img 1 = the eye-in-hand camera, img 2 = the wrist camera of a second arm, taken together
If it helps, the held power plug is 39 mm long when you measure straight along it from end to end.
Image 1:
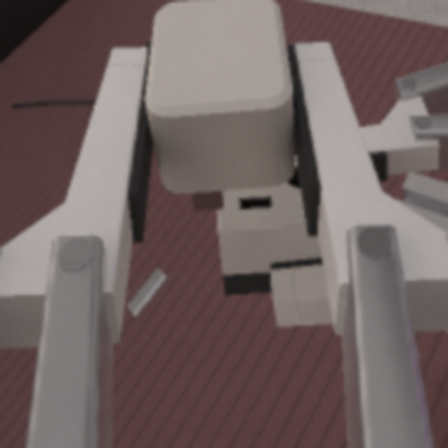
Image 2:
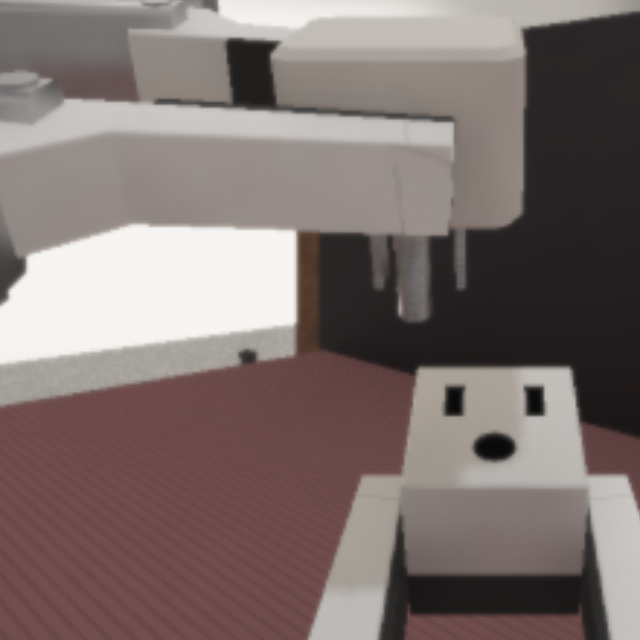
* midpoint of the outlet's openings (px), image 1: [274, 178]
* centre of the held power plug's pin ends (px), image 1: [232, 179]
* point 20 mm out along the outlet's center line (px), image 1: [273, 122]
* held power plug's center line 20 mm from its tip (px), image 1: [225, 115]
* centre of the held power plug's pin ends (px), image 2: [419, 296]
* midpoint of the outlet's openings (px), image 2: [494, 420]
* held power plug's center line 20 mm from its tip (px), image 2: [412, 172]
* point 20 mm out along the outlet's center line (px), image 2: [494, 308]
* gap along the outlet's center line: 16.0 mm
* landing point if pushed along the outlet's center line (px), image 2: [424, 381]
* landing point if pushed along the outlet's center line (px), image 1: [236, 224]

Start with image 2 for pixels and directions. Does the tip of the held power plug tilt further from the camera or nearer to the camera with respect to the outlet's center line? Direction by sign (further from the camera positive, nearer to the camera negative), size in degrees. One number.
-1

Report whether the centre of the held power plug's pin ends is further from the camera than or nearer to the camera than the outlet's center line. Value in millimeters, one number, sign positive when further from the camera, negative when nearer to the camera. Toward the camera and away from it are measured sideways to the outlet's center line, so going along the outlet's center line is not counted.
10.6

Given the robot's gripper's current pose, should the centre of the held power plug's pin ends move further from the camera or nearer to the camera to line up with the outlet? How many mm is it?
nearer, 10.6 mm
